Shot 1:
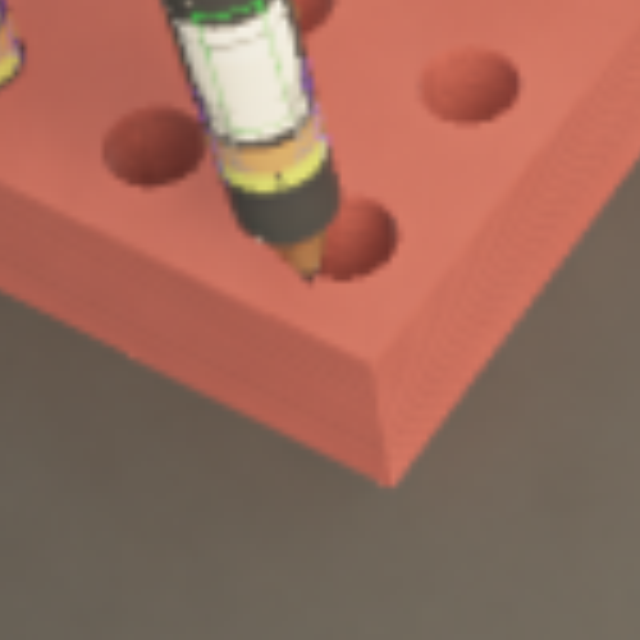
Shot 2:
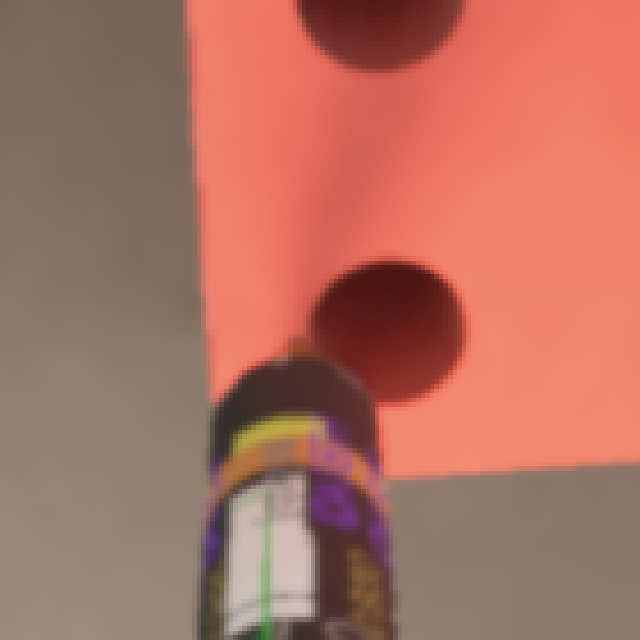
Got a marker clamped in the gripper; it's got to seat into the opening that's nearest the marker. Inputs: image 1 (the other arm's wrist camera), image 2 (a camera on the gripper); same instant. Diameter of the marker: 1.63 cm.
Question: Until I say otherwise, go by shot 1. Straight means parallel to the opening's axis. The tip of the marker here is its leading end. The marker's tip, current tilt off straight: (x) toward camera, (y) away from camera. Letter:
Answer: y
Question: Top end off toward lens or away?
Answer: toward
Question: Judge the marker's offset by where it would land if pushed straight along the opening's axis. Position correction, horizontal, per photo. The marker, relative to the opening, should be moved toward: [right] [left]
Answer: Right
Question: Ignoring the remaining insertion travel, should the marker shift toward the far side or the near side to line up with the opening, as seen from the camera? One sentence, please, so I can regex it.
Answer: It should shift toward the far side.
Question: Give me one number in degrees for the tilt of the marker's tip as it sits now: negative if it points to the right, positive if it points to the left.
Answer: -3°
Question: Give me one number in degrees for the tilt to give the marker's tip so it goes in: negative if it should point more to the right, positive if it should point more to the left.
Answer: +3°
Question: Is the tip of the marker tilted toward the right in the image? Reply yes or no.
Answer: yes
